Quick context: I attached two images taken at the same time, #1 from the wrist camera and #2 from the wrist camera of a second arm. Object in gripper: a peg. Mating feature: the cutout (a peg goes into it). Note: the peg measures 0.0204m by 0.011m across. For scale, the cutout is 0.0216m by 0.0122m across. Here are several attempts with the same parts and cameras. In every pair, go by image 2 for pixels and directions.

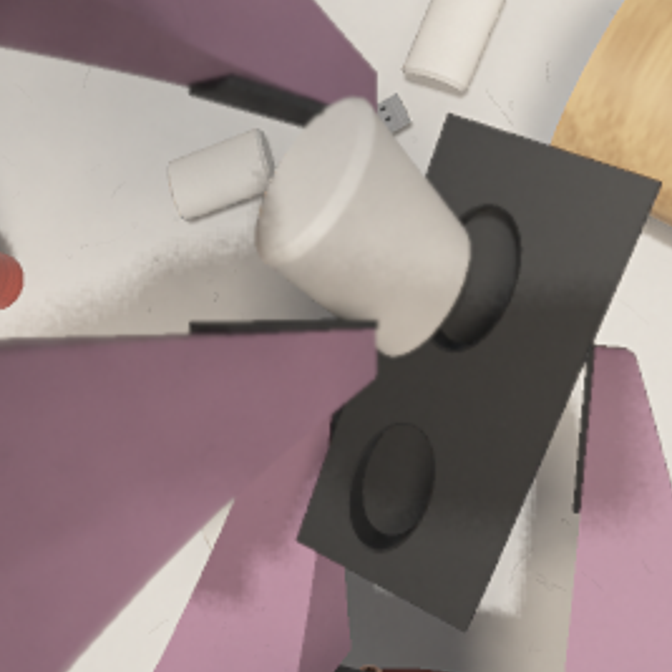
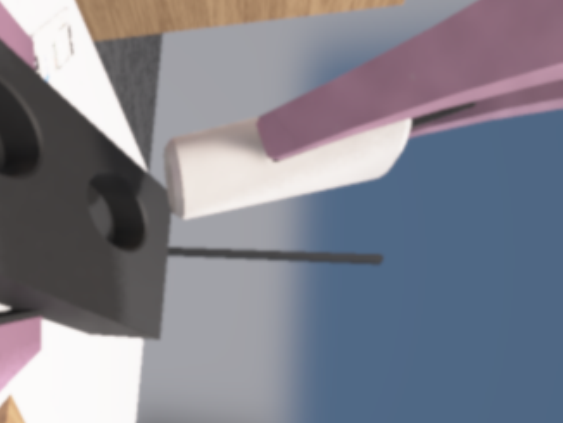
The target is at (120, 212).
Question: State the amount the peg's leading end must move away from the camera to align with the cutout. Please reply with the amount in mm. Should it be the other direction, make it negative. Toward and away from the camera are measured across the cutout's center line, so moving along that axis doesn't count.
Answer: 0.7
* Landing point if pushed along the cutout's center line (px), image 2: (116, 189)

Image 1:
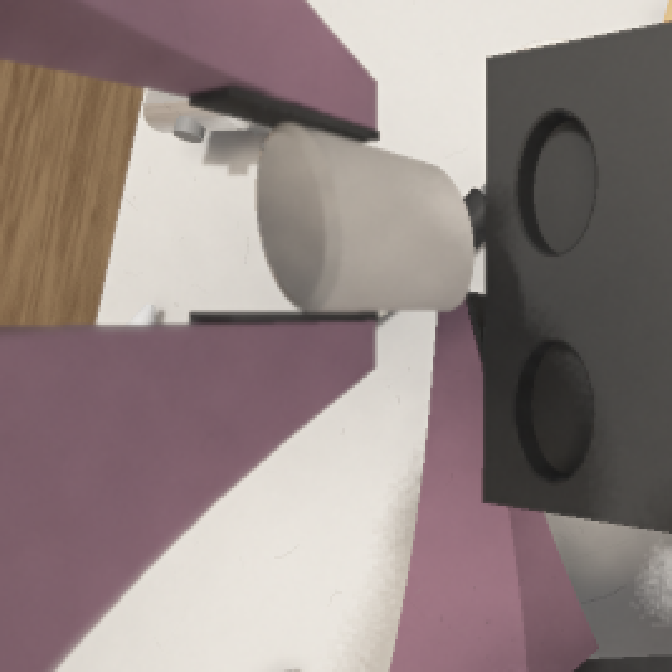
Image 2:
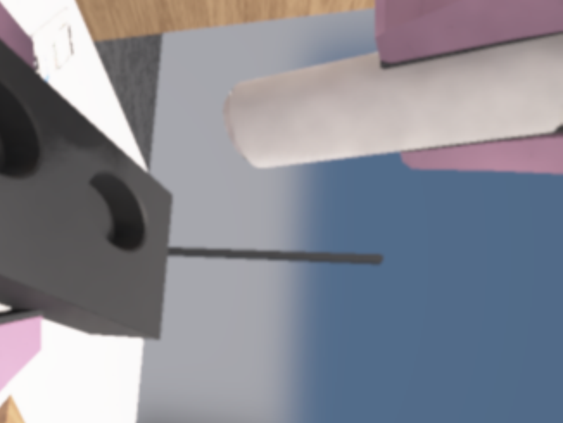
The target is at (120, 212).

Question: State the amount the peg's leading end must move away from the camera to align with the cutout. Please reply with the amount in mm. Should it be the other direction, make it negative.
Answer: 5.5
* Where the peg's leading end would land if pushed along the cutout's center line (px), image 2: (98, 152)

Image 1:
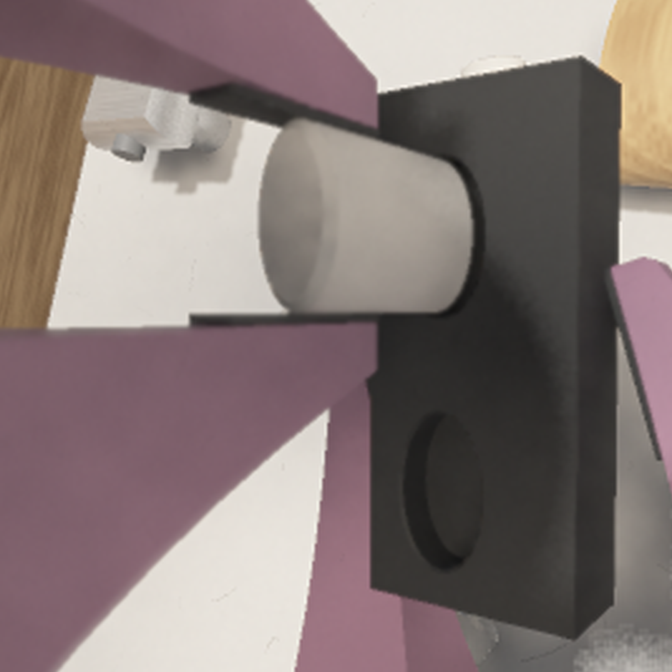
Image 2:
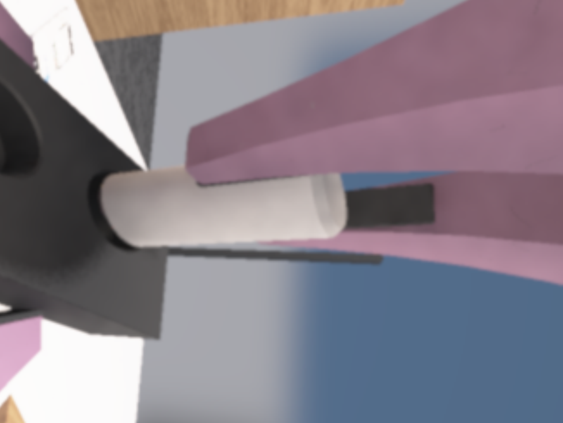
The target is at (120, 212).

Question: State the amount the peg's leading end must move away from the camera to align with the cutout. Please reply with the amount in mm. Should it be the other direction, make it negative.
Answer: 0.0
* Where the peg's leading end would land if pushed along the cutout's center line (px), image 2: (120, 212)

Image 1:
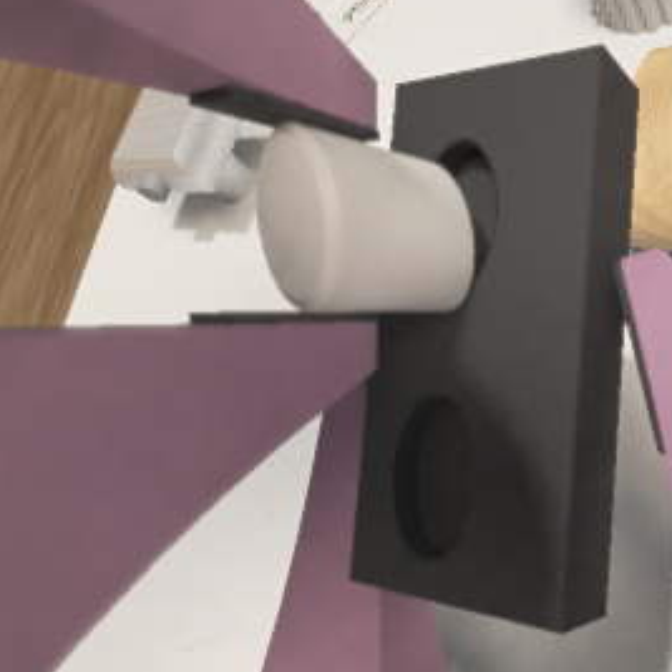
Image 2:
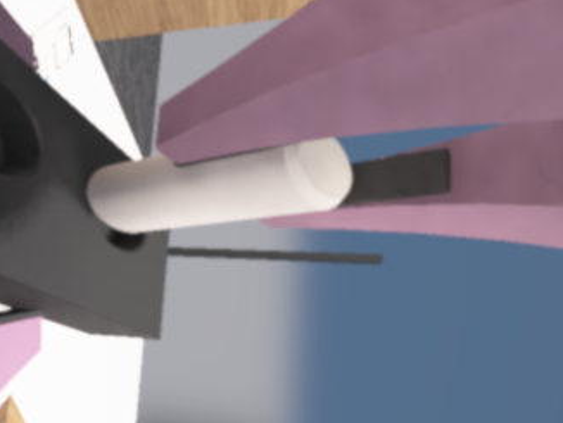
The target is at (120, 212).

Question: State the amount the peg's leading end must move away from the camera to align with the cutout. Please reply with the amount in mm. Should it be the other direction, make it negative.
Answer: 2.3
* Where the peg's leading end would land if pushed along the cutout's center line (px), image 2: (112, 201)

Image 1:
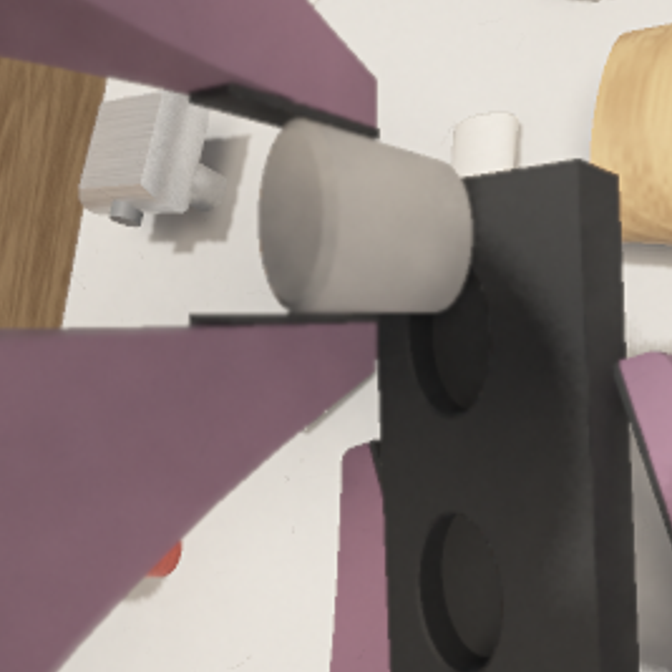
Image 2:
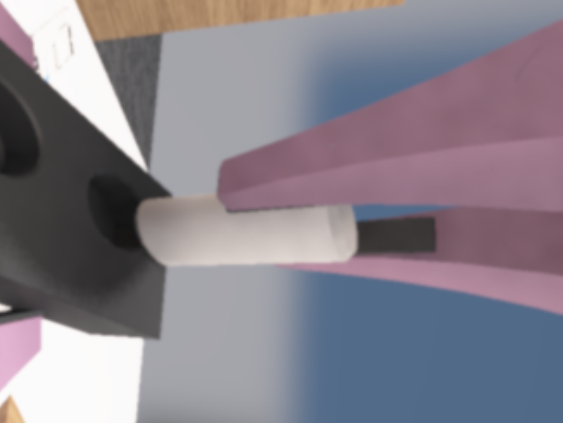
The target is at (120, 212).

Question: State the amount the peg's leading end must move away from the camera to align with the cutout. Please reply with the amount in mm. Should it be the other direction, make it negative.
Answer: -12.8
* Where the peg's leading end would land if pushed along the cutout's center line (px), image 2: (153, 234)

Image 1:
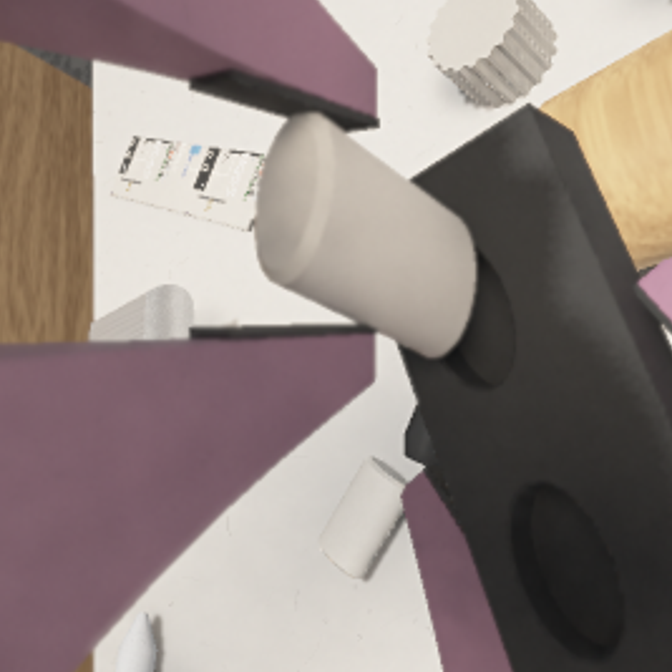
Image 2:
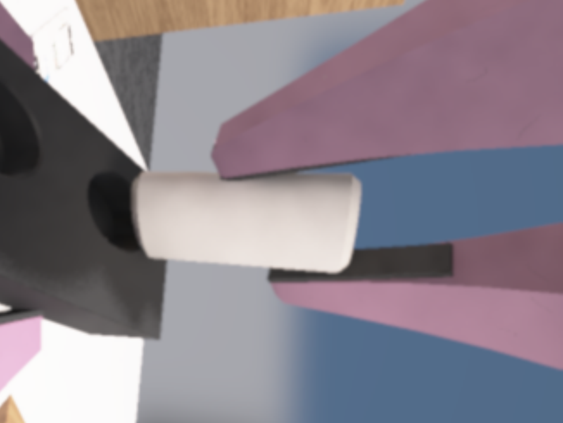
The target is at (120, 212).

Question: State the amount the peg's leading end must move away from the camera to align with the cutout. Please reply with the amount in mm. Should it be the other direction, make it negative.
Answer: -3.7
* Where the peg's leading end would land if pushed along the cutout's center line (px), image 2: (130, 217)
